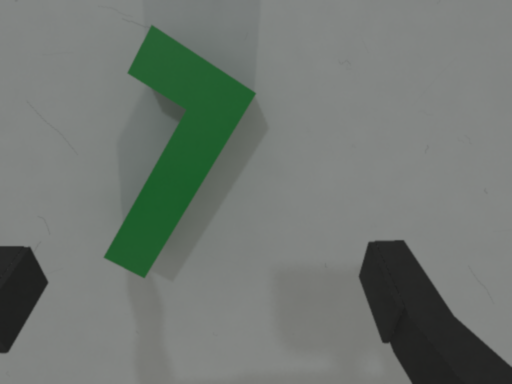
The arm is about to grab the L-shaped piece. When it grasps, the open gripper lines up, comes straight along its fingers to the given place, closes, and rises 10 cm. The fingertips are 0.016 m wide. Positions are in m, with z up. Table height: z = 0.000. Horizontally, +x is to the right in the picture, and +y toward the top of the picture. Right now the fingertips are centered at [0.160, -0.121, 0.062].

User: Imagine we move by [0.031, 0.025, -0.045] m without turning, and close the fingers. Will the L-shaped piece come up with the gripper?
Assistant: No
